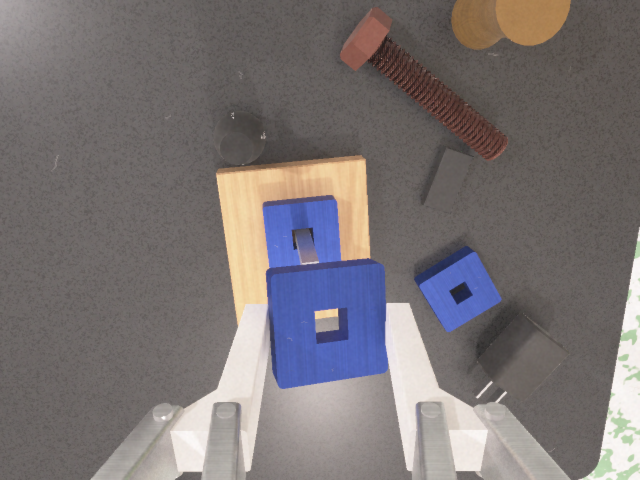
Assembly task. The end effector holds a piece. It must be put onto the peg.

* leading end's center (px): (323, 316)
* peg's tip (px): (311, 270)
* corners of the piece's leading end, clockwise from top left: (265, 268), (372, 257), (376, 360), (272, 376)
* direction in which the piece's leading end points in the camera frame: [-0.25, -0.12, 0.96]
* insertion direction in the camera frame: [-0.11, -0.31, 0.95]
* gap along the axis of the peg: 44.5 mm
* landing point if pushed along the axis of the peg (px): (310, 268)
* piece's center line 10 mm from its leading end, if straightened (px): (326, 330)
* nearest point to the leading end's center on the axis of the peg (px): (323, 317)
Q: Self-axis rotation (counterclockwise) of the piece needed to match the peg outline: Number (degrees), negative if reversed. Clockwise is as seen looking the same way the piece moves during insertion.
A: 3
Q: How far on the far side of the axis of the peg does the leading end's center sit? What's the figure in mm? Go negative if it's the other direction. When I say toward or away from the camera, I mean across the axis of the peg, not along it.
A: -0.6
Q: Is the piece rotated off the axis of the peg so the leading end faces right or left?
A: left
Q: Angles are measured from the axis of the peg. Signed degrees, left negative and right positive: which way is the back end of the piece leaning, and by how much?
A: +10°
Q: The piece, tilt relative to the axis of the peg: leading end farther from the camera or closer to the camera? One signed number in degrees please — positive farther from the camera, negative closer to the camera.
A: 8
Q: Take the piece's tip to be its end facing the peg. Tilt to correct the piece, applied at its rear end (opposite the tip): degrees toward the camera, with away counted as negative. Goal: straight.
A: -8°
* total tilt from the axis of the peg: 13°
